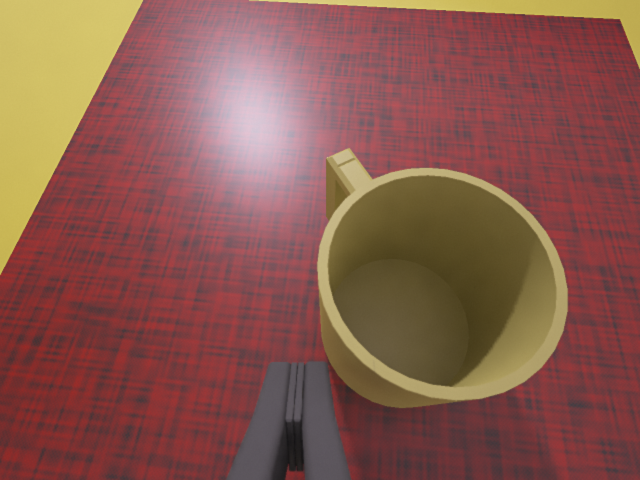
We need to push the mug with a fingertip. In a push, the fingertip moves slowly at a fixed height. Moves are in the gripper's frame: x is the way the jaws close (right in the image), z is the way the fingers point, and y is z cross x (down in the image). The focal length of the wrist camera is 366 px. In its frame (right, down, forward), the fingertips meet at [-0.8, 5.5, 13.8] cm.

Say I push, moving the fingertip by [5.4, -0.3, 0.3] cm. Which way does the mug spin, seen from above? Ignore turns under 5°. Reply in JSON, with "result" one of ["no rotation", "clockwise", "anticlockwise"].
{"result": "anticlockwise"}
